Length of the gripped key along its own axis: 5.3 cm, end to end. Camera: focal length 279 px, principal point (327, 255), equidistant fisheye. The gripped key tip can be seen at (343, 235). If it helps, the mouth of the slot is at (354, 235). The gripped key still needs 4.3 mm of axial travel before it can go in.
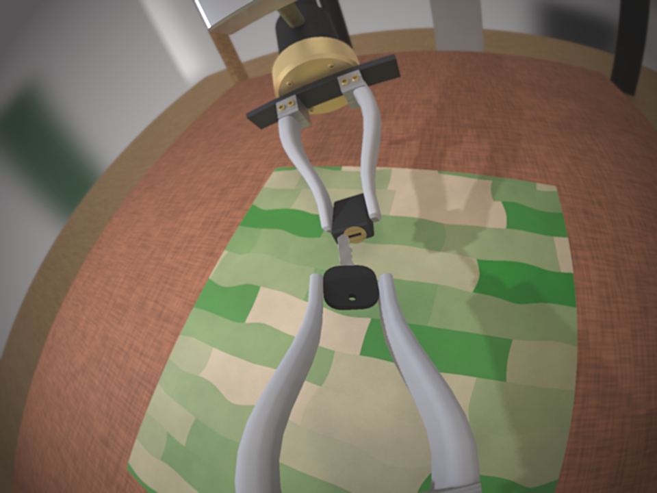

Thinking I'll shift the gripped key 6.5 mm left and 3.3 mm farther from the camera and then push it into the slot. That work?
No. That move goes the wrong way. Swing the gripped key's tail end 6 degrees left and 5 degrees farther from the camera, pivoting on its leading end. Twist it 23 degrees counterclockwise, as seen from its tail end. Shift the gripped key 6.5 mm right and 3.3 mm farther from the camera. Then slide it straight in.

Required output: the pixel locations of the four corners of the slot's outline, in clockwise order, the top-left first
(347, 235), (360, 232), (361, 234), (349, 238)

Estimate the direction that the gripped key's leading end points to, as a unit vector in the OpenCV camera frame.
[-0.04, -0.66, 0.75]

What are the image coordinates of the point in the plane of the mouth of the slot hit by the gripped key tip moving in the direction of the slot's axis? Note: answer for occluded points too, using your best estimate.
(344, 231)

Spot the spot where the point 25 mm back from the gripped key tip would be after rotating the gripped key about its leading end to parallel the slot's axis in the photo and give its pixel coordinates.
(342, 268)
